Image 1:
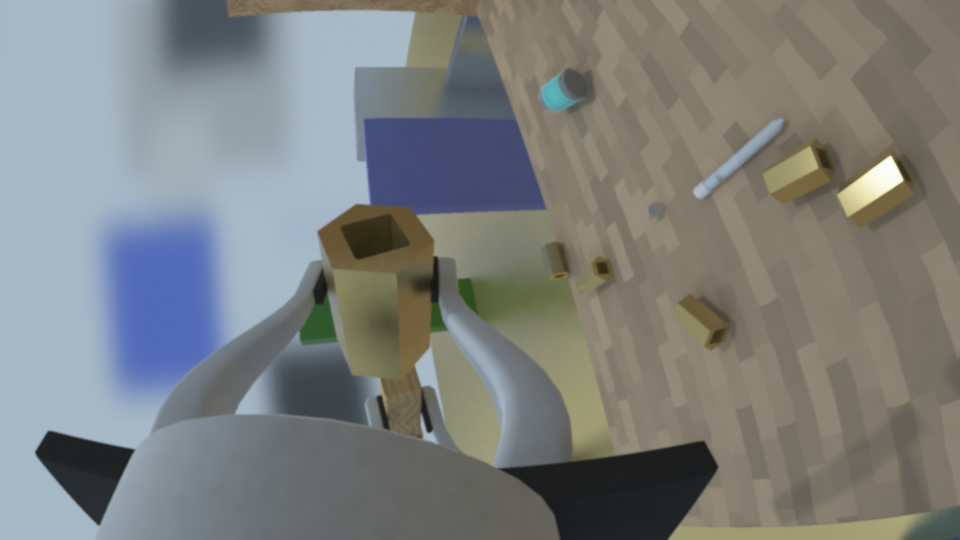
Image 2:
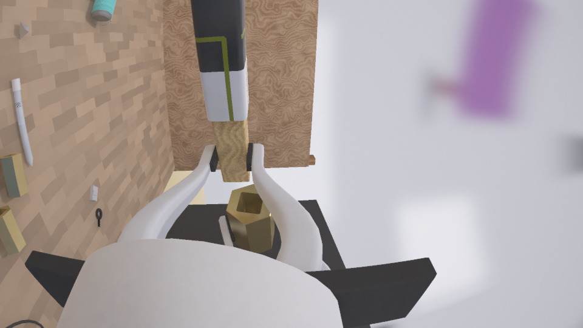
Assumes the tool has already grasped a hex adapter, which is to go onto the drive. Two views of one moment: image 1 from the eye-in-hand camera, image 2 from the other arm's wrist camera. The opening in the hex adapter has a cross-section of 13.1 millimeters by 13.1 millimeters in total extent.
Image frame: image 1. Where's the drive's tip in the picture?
(399, 377)

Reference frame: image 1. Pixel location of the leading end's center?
(382, 344)

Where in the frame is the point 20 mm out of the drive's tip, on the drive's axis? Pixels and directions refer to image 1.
(397, 341)

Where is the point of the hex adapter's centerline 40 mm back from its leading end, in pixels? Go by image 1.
(374, 237)

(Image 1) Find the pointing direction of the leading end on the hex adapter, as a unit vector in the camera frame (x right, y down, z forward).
[-0.10, 0.73, 0.68]

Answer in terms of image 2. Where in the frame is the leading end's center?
(250, 202)

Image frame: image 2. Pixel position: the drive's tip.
(237, 171)

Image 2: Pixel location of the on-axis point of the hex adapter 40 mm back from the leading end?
(255, 236)

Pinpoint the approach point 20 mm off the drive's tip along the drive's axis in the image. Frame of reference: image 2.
(240, 196)

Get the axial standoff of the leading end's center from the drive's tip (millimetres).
23 mm

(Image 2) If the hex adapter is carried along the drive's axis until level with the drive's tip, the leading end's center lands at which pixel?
(247, 175)

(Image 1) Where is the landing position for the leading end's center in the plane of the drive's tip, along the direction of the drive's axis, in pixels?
(386, 385)

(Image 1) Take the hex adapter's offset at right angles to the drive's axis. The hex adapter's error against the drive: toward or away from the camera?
Toward

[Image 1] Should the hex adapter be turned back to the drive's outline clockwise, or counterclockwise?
clockwise

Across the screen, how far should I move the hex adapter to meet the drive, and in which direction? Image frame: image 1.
4 mm to the right

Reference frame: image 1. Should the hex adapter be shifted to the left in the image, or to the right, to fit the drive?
It should be shifted to the right.

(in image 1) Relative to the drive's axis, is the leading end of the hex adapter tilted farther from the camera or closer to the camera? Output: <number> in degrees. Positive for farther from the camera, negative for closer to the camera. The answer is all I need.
0.1

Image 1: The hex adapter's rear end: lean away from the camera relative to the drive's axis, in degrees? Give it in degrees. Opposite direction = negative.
-0.1

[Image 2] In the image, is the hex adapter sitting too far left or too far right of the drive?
Right
